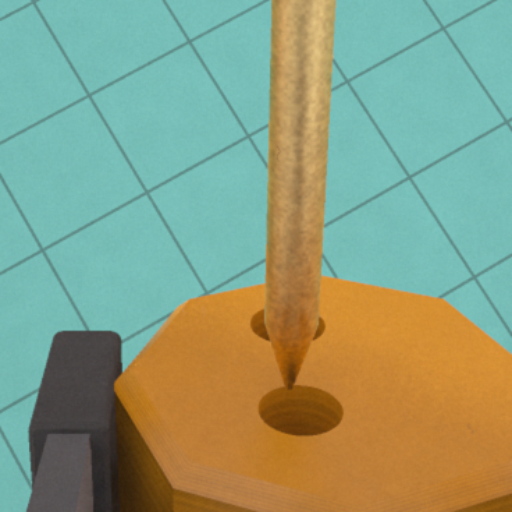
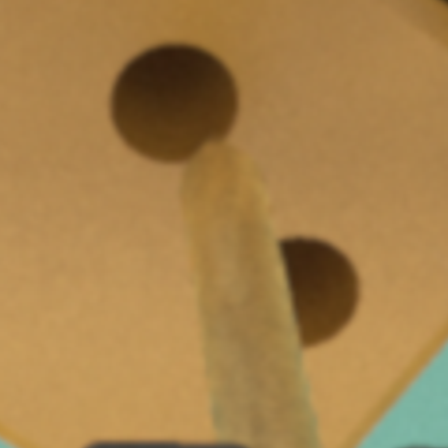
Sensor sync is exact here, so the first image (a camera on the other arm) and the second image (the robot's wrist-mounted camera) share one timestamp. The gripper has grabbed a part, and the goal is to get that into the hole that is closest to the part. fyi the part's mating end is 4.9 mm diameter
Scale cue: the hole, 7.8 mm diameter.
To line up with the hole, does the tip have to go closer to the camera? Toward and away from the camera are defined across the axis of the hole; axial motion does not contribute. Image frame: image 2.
Yes

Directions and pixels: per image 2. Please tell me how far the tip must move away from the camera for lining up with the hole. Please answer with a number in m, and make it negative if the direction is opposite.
-0.0027

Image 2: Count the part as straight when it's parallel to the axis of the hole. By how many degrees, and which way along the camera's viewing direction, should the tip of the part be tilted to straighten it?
2° toward the camera

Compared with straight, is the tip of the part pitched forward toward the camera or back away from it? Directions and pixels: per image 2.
The tip is pitched back away from the camera.
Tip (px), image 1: (288, 387)
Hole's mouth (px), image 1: (300, 409)
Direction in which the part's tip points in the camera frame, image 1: [0.02, 0.86, 0.51]
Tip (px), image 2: (213, 141)
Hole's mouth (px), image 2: (174, 104)
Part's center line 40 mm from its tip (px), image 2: (267, 439)
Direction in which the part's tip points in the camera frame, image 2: [-0.01, -0.41, 0.91]
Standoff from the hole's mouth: 0.0002 m
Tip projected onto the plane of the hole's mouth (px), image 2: (213, 140)
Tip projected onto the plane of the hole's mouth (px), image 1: (288, 389)

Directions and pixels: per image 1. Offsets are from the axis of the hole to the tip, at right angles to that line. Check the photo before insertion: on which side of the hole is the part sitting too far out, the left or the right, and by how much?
The left, 1.2 mm

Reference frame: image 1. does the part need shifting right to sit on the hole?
yes
